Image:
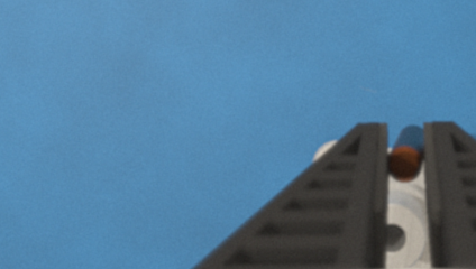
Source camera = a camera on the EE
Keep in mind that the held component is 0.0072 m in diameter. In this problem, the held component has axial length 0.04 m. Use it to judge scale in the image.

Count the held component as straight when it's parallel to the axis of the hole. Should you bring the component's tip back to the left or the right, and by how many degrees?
The left, 3°
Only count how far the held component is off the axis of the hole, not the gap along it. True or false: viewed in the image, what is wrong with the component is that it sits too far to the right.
True
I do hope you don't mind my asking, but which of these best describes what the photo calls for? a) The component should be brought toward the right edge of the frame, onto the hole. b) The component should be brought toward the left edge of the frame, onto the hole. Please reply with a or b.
b
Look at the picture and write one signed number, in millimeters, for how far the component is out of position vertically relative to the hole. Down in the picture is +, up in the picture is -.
-27.1 mm
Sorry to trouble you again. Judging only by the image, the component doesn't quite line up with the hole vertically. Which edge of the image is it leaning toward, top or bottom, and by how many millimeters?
Top, 27.1 mm
